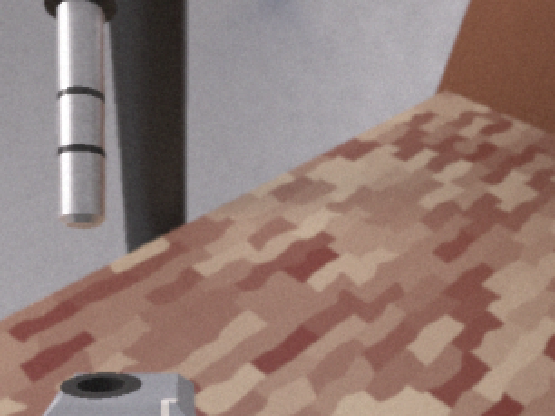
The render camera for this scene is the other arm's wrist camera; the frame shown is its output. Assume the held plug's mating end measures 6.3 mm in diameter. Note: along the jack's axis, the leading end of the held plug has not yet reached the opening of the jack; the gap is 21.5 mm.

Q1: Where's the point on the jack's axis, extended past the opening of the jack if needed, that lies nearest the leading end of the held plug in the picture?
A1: (96, 226)

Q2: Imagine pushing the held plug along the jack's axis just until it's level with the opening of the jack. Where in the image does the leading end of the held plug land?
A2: (87, 379)

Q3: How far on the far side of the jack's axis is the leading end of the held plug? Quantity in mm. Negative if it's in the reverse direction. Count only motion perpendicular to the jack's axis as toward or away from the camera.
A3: 3

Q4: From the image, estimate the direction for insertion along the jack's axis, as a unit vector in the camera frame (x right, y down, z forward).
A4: [0.00, 0.98, 0.19]

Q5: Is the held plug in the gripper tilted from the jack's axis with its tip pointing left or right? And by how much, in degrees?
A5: 1° left

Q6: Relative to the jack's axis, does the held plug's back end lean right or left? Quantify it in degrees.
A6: 1° right

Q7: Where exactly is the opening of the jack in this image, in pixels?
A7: (101, 384)

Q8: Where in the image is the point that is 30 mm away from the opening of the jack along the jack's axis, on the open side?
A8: (94, 158)

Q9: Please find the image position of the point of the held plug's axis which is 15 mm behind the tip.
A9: (81, 115)

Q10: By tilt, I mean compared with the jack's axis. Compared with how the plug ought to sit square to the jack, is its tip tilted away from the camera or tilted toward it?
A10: Toward it

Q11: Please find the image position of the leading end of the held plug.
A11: (82, 225)

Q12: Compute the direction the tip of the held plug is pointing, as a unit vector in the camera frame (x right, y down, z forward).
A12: [0.02, 1.00, -0.04]
